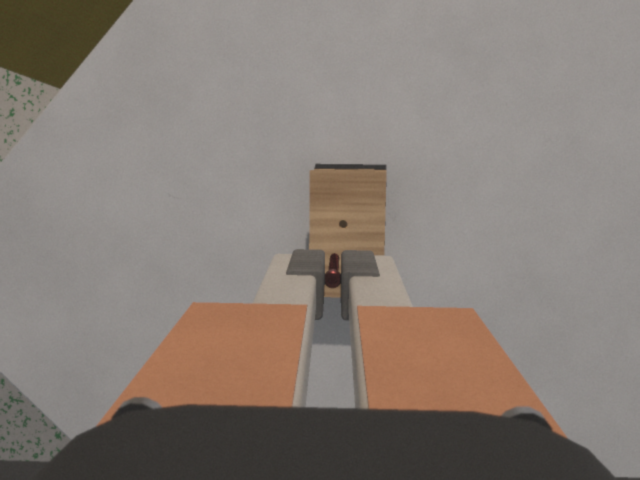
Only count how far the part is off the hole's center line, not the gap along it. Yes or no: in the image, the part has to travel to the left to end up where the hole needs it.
Yes

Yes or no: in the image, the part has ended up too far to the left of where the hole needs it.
No

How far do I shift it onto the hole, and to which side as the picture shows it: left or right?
3.3 mm to the left

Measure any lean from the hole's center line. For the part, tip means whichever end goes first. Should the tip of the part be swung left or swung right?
It should be swung right.

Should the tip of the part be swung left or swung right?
It should be swung right.

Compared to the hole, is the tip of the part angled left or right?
Left.

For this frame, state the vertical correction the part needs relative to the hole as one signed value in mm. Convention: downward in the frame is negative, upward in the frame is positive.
-1.0 mm

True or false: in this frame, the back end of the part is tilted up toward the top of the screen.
False
